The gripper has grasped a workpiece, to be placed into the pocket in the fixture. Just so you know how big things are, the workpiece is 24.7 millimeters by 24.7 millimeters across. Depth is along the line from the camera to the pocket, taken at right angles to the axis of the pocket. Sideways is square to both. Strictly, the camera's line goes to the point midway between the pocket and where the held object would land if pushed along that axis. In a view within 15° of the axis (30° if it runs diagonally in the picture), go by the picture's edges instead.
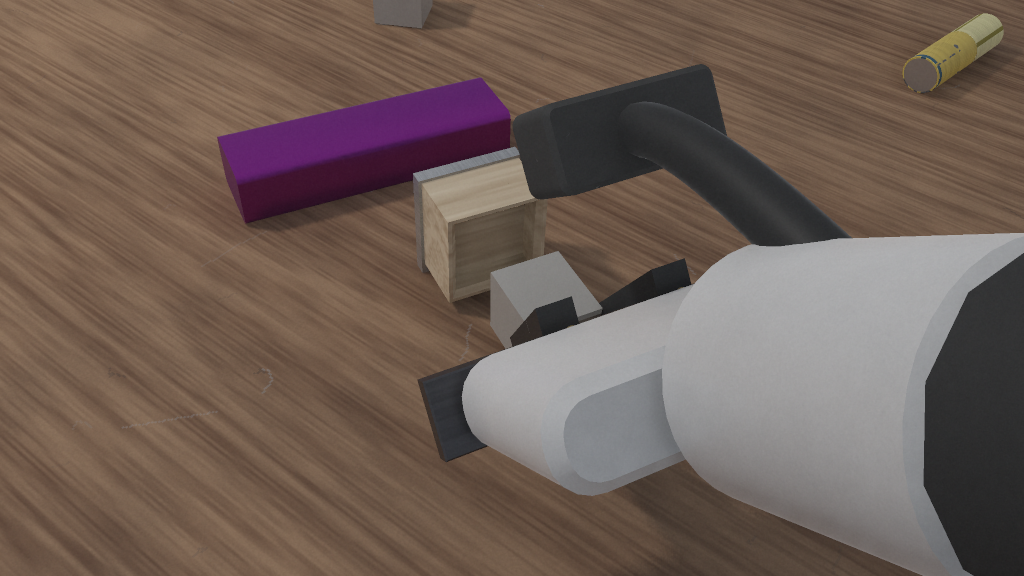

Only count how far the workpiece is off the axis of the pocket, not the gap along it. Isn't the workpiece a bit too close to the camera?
No
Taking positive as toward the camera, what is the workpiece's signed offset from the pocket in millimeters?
-0.8 mm
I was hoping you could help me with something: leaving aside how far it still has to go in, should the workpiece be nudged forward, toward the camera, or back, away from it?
forward
